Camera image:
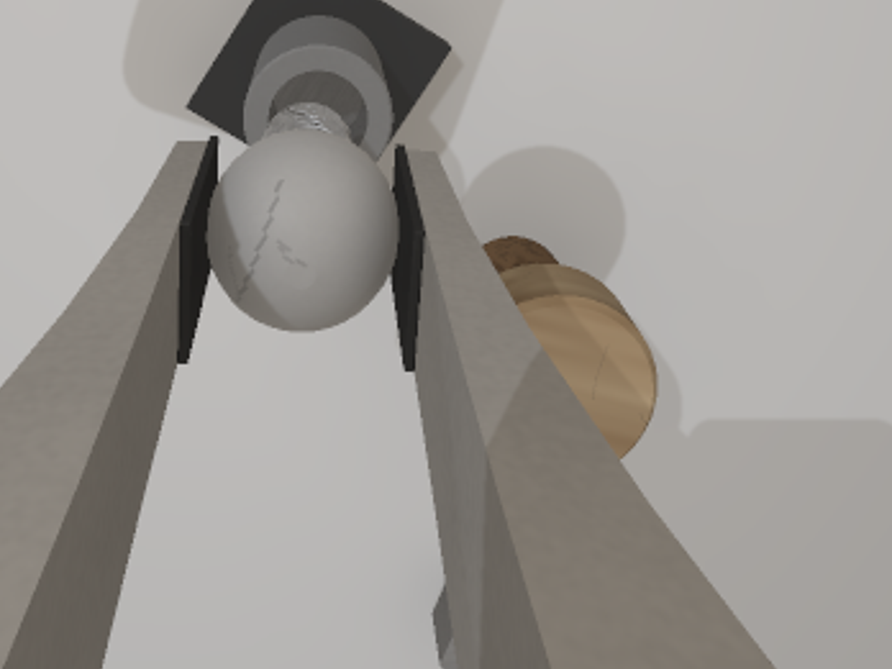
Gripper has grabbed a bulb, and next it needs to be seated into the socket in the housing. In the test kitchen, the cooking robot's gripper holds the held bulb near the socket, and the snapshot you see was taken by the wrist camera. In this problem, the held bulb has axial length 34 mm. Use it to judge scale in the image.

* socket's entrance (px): [318, 119]
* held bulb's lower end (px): [307, 144]
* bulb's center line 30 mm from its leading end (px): [301, 251]
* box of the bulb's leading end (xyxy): [263, 101, 351, 186]
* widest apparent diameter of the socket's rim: 100 px
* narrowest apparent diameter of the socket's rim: 96 px
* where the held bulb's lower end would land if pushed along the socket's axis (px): [308, 133]
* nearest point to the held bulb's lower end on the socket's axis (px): [318, 129]
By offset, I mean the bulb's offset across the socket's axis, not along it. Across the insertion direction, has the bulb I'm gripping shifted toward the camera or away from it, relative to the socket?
It has shifted away from the camera.
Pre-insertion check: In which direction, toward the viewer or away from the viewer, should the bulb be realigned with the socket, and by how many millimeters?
Toward the viewer, 2 mm
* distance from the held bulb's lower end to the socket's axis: 2 mm
